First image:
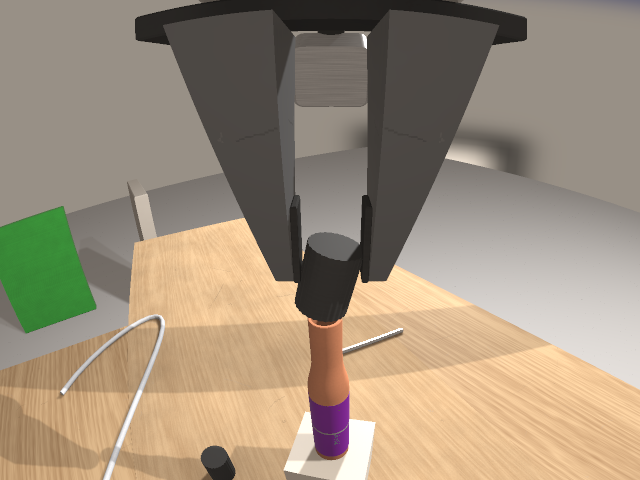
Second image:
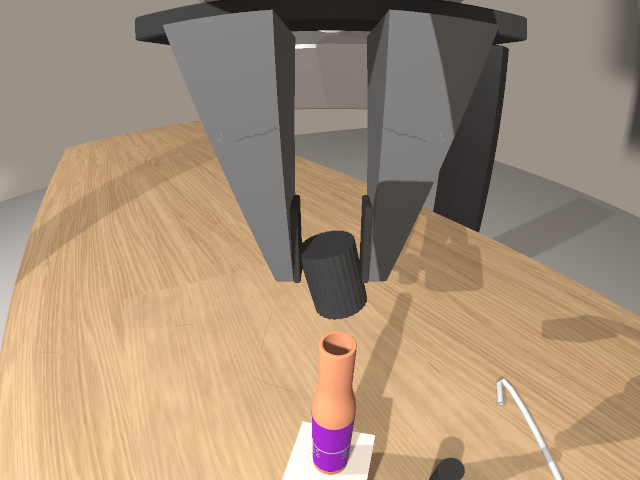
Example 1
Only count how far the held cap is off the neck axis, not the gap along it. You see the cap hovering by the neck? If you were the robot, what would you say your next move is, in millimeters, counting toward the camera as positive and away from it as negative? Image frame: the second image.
+7.5 mm

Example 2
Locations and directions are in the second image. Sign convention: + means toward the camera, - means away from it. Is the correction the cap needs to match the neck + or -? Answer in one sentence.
The correction is +.

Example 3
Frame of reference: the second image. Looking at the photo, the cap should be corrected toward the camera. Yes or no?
Yes

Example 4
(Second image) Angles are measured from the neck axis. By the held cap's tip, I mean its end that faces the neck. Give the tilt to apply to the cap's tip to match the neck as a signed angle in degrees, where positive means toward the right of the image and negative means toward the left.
-14°

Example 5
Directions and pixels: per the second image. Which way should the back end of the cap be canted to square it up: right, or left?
It should be canted right.
